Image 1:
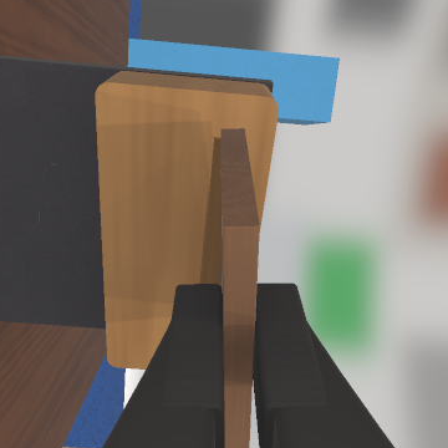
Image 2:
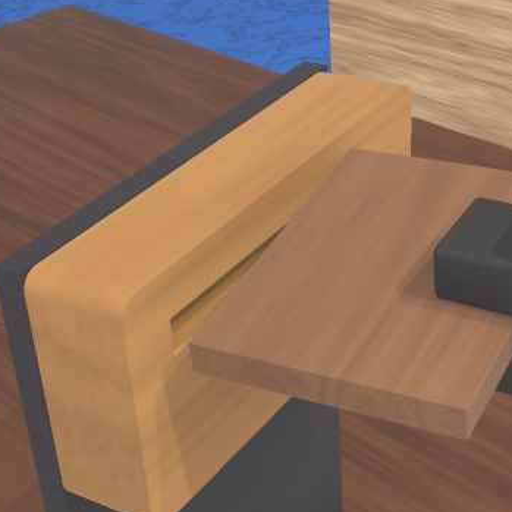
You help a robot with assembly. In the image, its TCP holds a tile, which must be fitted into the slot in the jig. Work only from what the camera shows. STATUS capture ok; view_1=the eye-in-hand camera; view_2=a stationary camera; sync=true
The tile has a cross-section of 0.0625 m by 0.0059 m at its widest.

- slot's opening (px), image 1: (215, 242)

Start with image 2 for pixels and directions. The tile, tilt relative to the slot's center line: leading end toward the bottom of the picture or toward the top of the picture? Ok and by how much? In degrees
down, 2.6 degrees

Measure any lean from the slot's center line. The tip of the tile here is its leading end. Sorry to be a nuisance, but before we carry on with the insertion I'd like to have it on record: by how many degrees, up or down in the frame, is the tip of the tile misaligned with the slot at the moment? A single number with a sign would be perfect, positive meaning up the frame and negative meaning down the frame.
-2.6°
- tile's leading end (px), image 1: (232, 234)
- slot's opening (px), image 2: (274, 252)
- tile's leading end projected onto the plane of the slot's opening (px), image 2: (257, 244)
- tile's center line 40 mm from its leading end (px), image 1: (237, 338)

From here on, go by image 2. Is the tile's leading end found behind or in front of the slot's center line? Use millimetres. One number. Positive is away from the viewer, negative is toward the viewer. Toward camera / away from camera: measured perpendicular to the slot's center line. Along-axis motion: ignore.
-6.9

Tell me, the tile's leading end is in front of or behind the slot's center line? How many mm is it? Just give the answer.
in front, 6.9 mm
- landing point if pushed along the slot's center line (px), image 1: (231, 227)
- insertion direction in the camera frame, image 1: [0.01, -0.48, 0.88]
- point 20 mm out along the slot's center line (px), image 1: (215, 280)
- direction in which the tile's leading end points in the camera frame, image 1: [0.01, -0.55, 0.84]

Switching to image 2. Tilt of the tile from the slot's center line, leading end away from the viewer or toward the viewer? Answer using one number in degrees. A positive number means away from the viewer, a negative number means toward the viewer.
-3.4
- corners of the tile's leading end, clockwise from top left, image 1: (220, 128), (244, 128), (240, 314), (222, 314)
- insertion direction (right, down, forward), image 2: [-0.83, -0.25, 0.49]
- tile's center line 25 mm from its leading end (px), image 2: (411, 275)
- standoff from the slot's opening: 4.4 mm
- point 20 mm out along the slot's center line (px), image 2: (372, 276)

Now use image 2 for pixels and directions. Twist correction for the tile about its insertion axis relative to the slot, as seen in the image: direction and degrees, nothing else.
clockwise 6.1°
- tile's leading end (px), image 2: (278, 249)
